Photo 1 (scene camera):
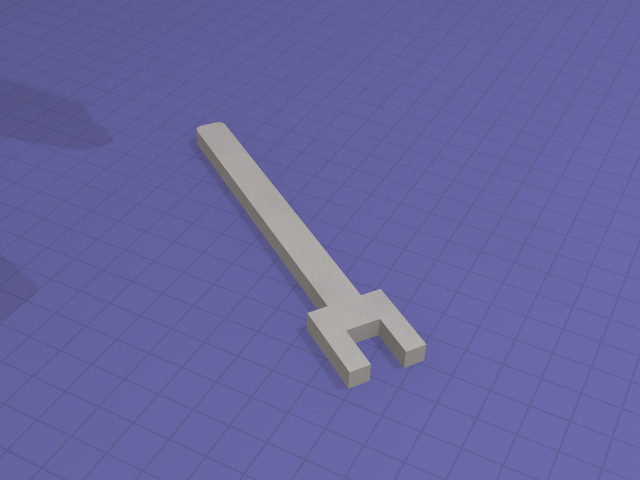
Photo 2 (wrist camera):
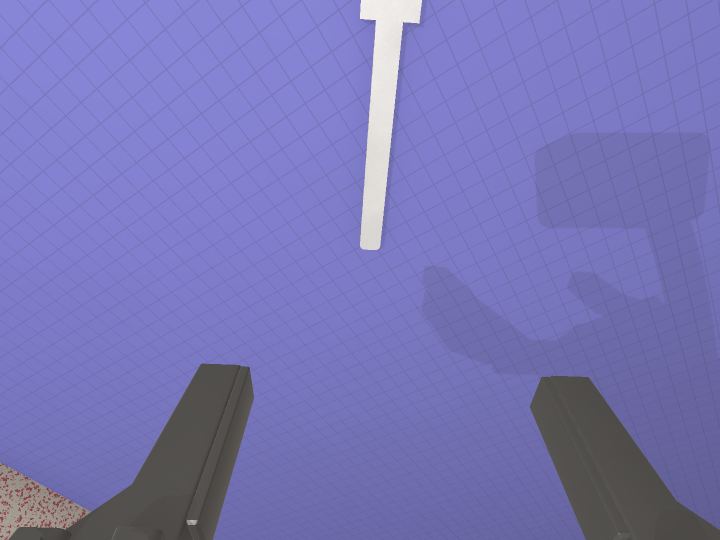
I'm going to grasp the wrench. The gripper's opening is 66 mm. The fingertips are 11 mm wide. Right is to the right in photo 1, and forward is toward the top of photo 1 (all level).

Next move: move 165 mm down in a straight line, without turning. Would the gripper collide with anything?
No
